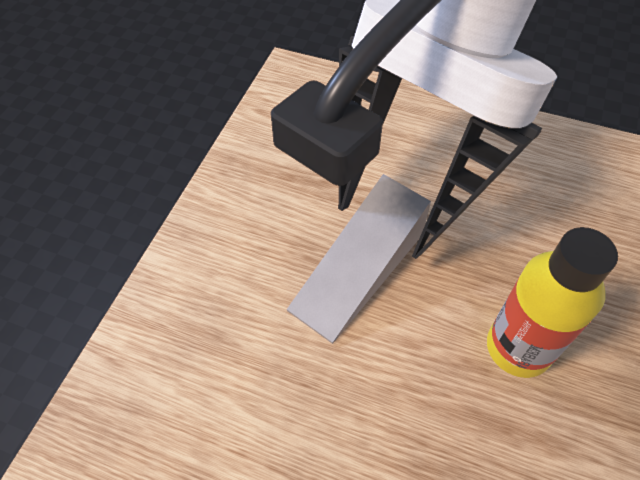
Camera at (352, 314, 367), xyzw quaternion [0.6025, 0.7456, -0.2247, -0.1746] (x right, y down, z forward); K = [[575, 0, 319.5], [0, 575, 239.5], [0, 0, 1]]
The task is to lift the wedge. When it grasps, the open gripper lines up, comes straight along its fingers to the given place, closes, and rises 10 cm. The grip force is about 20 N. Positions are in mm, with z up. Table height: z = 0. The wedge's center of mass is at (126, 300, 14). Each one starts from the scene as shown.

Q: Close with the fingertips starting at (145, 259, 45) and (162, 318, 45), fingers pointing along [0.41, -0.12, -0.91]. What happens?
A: The fingers miss it, and close on air.

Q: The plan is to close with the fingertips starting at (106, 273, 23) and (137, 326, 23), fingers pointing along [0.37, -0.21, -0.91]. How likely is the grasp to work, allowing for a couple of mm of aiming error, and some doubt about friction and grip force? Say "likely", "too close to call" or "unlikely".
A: likely

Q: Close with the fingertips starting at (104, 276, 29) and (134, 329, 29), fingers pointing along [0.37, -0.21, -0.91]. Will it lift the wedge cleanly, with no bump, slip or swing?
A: Yes

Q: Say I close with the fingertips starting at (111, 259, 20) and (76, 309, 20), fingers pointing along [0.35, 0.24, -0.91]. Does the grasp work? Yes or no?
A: No

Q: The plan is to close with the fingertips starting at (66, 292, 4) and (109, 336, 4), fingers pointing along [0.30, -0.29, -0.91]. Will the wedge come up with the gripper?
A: No.
